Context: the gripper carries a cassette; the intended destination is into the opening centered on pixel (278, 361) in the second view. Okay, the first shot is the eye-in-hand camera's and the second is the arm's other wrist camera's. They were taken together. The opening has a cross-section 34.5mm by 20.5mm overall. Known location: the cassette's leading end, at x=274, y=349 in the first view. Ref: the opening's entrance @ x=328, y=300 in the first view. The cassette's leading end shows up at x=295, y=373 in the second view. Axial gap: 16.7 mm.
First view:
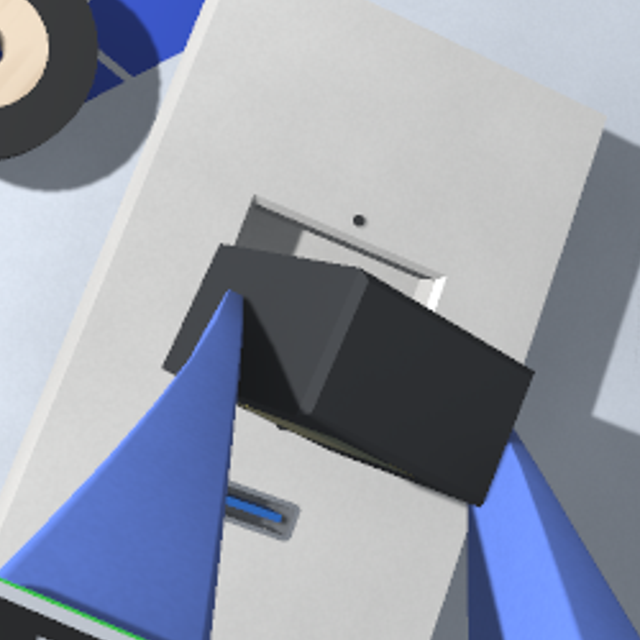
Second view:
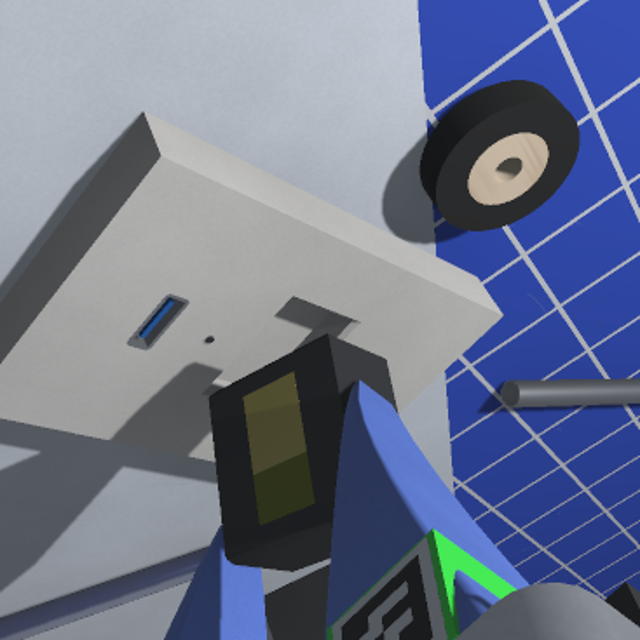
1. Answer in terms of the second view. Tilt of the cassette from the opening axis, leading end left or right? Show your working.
Leading end at x=295, y=373
30 mm back along its center line: x=318, y=510
If it were straight, that would be at x=347, y=489
The difference has a component of 35.6 px left
At about 5.16 px/mm, that's 35.6 / 5.16 = 6.9 mm
Its rear end leans asin(6.9 / 30) = 13° that way, so its leading end points right
So: right
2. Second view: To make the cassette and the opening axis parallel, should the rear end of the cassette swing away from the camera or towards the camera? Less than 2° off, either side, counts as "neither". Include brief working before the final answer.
If it were straight, the cassette would be seen about 54° from end-on
It's seen about 65° from end-on
Its rear end leans 65 - 54 = 11° away from the camera, so its leading end points towards the camera
So: towards
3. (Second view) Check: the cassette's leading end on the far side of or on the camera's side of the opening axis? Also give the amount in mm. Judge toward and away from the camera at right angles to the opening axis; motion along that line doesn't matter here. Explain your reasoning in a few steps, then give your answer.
The second view: leading end at x=295, y=373, opening at x=278, y=361
The first view: leading end at x=274, y=349, opening at x=328, y=300
Let g be the gap along the axis, d the offset away from the second view's camera, and s the offset to the right in the second view
s ≈ 2.4 mm
In the second view it looks 3.9 mm out along the axis: 0.8 g + 0.61 d = 3.9
In the first view it looks 8.2 mm across the axis (down is positive): -0.65 d - 0.76 s = 8.2
Solving: g = 16.6 mm, d = -15.4 mm
So: camera's side, 15.4 mm
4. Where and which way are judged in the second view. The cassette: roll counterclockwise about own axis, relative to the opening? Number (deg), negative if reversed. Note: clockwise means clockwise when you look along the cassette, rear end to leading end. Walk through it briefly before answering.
Across its leading end, its midline runs from x=243, y=400 to x=353, y=344
Matched to the opening, that would run from x=247, y=401 to x=349, y=343
So it's rolled about 4° clockwise
So: -4
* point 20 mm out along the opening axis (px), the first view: x=370, y=304
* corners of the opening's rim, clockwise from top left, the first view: x=257, y=203, x=438, y=280, x=397, y=394, x=211, y=321
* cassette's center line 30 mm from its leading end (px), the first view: x=394, y=384
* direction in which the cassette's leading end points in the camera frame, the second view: [-0.15, -0.86, 0.50]
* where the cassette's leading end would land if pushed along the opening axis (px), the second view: x=271, y=318
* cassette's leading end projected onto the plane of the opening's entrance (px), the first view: x=245, y=342
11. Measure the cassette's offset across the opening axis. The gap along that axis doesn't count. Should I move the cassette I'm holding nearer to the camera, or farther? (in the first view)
I should move it farther.
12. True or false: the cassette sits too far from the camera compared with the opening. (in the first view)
False
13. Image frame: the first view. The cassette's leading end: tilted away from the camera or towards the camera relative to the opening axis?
towards
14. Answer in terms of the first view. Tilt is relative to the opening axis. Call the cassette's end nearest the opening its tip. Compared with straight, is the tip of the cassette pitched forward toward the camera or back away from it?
The tip is pitched forward toward the camera.
